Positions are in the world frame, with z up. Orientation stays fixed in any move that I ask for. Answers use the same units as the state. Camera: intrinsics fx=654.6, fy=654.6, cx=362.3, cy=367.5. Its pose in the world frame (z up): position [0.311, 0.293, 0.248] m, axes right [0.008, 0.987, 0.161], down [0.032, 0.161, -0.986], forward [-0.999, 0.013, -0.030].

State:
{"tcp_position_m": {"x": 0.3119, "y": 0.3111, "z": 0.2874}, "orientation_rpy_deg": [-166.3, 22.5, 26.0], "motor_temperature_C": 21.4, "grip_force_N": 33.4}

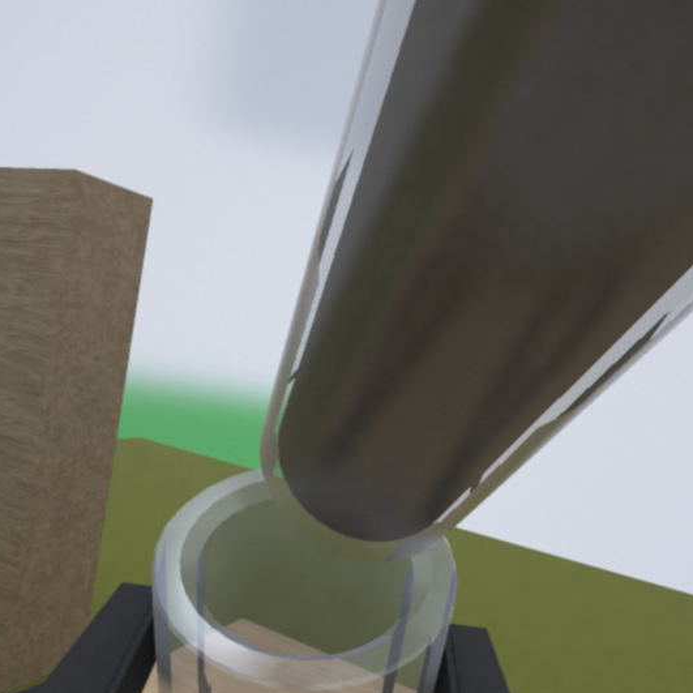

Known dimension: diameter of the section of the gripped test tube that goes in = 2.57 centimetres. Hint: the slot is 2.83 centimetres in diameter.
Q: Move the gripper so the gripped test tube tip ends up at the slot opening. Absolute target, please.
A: {"x": 0.3049, "y": 0.3059, "z": 0.2725}
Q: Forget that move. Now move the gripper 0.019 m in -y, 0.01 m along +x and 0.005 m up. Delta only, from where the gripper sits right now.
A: {"x": 0.0100, "y": -0.0190, "z": 0.0050}
